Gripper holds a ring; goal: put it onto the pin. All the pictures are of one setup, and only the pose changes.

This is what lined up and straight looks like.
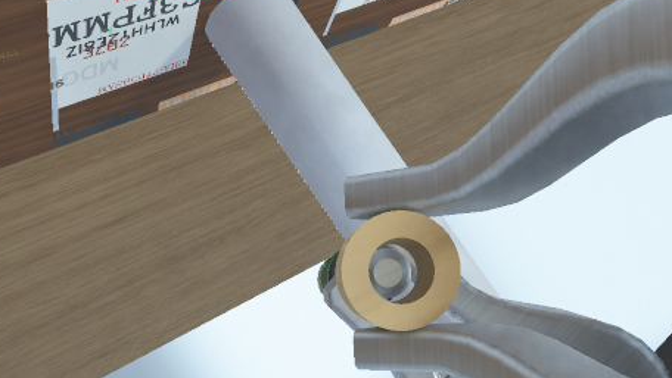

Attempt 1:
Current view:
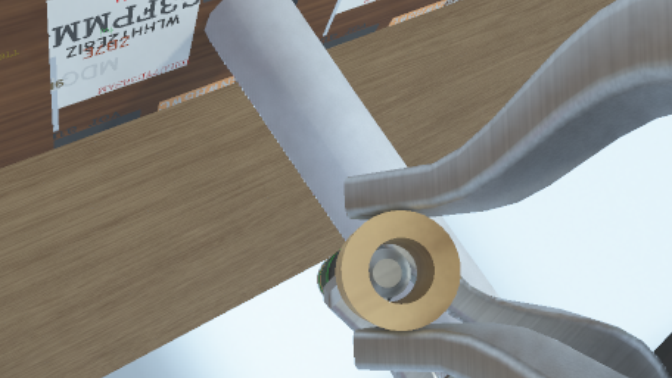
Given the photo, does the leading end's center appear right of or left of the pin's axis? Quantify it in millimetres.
right, 0.1 mm
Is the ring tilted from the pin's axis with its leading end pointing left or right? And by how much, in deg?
0°
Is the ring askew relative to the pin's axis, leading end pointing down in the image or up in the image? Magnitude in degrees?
0°
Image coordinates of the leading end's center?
[388, 272]
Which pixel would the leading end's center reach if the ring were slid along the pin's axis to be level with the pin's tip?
[387, 273]

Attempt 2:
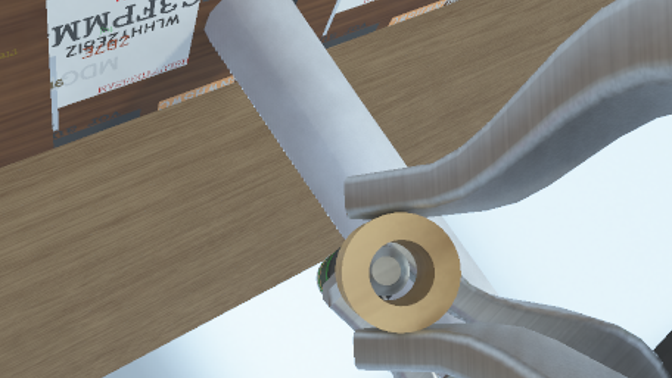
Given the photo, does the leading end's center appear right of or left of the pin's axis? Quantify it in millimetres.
right, 0.2 mm
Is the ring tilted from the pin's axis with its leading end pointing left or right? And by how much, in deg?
0°
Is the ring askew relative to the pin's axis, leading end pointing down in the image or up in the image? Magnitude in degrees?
up, 2°
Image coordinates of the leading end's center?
[388, 271]
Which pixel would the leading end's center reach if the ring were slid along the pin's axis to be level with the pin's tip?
[387, 271]

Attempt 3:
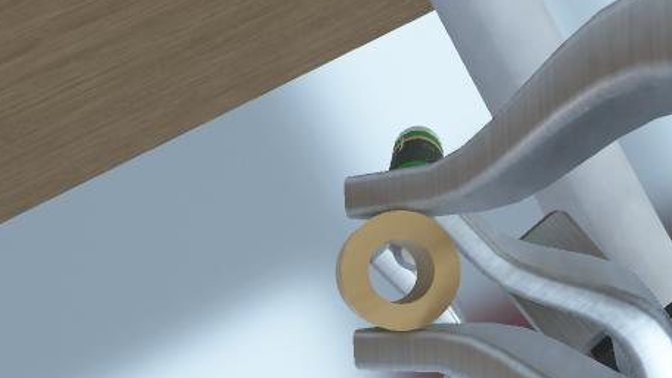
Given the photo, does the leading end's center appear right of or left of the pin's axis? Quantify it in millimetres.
left, 4.3 mm
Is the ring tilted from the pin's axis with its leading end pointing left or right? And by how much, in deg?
left, 8°
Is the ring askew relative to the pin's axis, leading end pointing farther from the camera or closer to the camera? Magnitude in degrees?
farther, 19°
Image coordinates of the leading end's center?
[388, 272]
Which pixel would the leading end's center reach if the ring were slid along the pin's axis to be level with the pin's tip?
[391, 250]

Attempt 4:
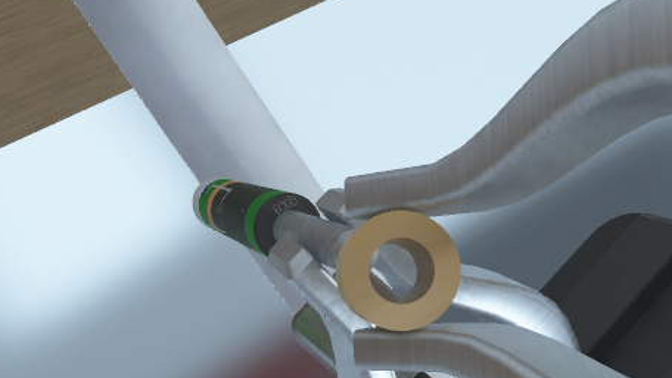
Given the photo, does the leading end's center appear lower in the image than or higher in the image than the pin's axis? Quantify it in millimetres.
lower, 1.3 mm
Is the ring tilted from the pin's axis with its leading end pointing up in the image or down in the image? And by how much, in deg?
down, 4°
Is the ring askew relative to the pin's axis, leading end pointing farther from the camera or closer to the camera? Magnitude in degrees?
farther, 19°
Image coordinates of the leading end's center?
[388, 272]
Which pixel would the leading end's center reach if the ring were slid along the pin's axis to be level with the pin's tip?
[368, 265]

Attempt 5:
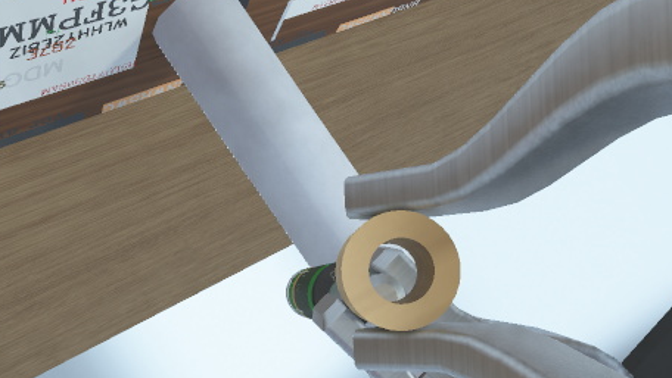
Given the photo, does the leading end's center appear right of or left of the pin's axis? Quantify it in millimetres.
left, 0.4 mm
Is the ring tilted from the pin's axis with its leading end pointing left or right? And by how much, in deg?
right, 5°
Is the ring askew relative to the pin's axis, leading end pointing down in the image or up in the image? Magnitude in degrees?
0°
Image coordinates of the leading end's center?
[388, 272]
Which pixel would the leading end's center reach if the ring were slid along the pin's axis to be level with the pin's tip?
[381, 273]

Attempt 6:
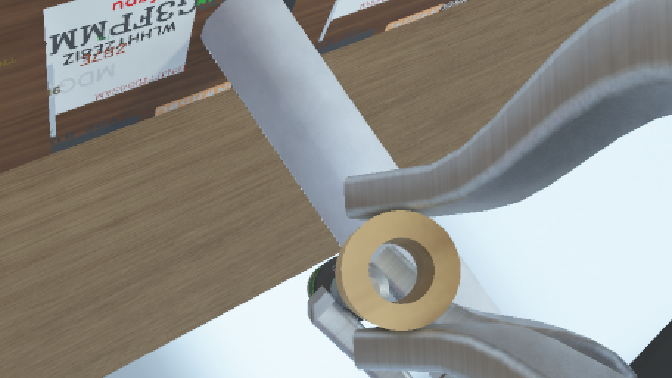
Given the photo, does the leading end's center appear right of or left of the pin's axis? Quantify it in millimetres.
right, 3.1 mm
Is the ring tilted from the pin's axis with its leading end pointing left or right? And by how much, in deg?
0°
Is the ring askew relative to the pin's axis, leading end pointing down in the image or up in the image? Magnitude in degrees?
0°
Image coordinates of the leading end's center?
[388, 272]
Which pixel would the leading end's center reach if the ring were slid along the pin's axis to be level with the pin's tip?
[384, 273]

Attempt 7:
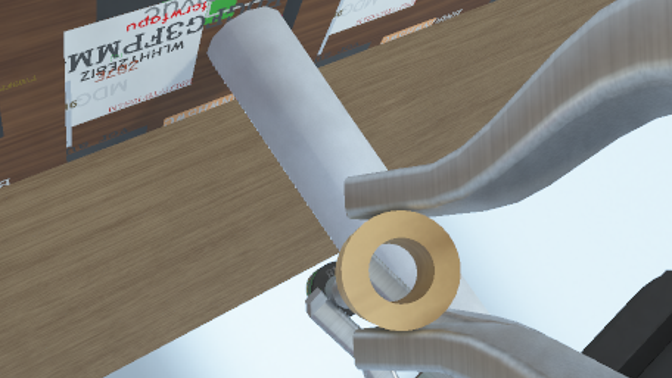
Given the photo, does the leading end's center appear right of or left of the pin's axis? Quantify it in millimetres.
right, 2.9 mm
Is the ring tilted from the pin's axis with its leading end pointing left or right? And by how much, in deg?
0°
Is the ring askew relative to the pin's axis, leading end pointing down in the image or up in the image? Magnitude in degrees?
0°
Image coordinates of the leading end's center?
[388, 272]
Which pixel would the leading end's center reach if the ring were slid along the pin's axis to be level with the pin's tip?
[365, 276]
